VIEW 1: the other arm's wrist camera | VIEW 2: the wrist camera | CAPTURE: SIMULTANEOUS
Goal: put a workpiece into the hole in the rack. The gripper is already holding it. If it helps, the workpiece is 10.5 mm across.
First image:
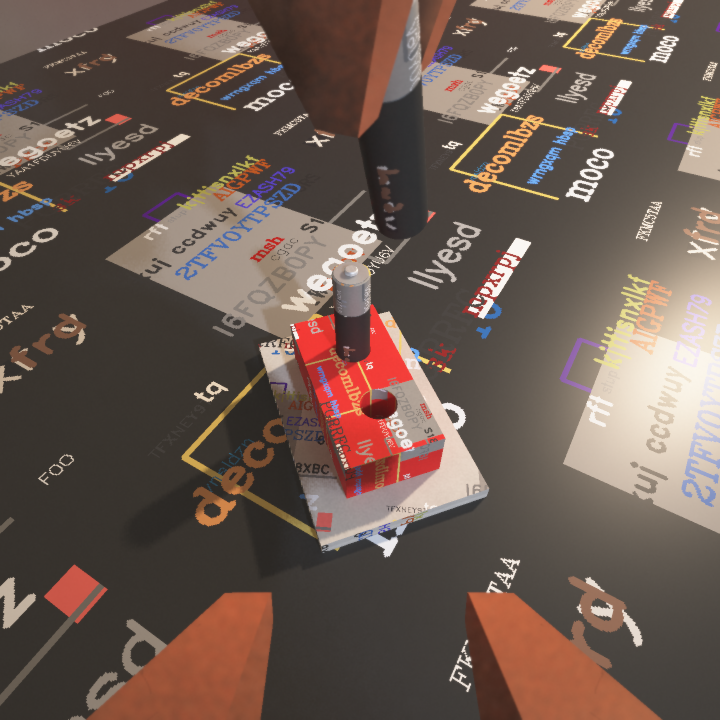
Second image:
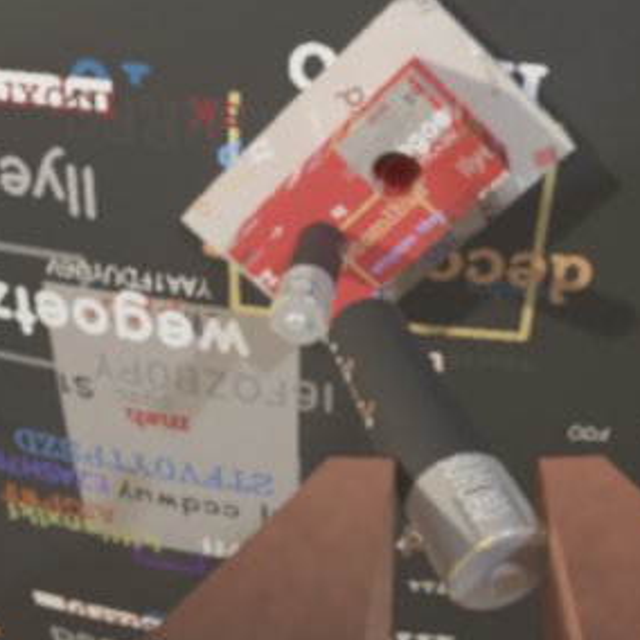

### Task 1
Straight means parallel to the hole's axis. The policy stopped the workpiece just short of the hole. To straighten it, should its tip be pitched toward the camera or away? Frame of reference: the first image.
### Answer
Its tip should be pitched toward the camera.

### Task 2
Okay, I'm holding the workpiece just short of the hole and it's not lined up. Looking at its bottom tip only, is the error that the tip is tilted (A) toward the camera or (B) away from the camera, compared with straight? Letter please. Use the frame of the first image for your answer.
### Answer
B

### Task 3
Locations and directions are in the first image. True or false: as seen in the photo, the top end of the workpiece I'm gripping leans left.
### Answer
True

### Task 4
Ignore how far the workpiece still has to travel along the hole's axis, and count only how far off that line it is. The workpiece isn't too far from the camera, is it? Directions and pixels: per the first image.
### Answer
No, it isn't.

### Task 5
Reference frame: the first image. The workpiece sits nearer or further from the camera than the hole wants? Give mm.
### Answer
Nearer, 1 mm.

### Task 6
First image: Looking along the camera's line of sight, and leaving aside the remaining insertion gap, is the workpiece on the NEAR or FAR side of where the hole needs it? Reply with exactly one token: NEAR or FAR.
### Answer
NEAR

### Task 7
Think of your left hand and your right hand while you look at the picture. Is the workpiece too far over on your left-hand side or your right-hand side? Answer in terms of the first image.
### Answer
It's too far over on the right-hand side.

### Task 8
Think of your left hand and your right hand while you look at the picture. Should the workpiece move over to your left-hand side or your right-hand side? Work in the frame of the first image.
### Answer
It should move over to the left-hand side.

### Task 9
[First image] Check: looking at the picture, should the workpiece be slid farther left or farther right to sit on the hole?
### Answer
Farther left
